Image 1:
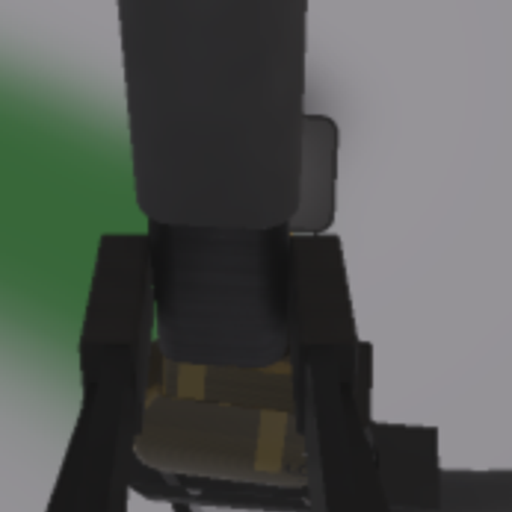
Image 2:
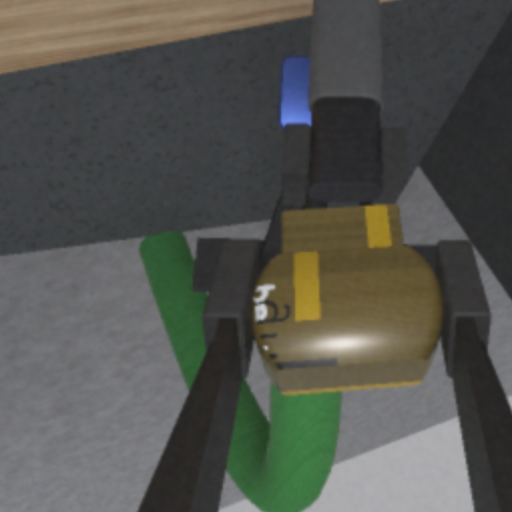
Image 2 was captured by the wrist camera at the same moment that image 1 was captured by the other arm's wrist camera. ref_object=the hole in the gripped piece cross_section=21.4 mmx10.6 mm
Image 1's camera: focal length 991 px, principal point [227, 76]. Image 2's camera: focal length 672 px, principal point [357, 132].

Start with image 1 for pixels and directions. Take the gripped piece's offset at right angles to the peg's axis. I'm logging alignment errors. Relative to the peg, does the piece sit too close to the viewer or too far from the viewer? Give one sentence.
It sits too far from the viewer.
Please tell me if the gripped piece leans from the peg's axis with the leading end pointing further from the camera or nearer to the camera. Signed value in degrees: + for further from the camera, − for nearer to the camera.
-0.4
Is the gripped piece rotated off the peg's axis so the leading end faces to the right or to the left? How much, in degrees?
right, 4.1°
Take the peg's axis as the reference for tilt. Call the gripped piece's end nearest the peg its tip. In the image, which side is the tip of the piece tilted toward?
Right
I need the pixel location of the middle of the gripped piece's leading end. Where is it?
[240, 333]
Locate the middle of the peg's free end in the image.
[222, 341]
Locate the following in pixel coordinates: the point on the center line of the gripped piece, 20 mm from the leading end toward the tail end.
[233, 399]
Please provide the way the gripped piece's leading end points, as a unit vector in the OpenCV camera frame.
[0.05, -0.81, -0.59]
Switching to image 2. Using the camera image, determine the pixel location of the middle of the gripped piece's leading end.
[340, 224]
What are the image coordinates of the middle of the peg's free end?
[345, 192]
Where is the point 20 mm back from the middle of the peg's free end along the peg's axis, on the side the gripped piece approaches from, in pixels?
[344, 258]
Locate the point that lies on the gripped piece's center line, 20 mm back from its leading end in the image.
[346, 305]
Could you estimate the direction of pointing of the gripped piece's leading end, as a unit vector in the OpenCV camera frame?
[-0.08, -0.79, 0.61]
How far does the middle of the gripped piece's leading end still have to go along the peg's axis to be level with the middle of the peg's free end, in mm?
21.2 mm
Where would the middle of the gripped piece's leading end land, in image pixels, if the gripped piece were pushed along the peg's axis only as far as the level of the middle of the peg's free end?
[341, 150]
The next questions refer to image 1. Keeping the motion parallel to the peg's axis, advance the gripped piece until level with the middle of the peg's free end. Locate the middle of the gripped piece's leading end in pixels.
[238, 253]
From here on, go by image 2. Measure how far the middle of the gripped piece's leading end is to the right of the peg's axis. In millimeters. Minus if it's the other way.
-1.1
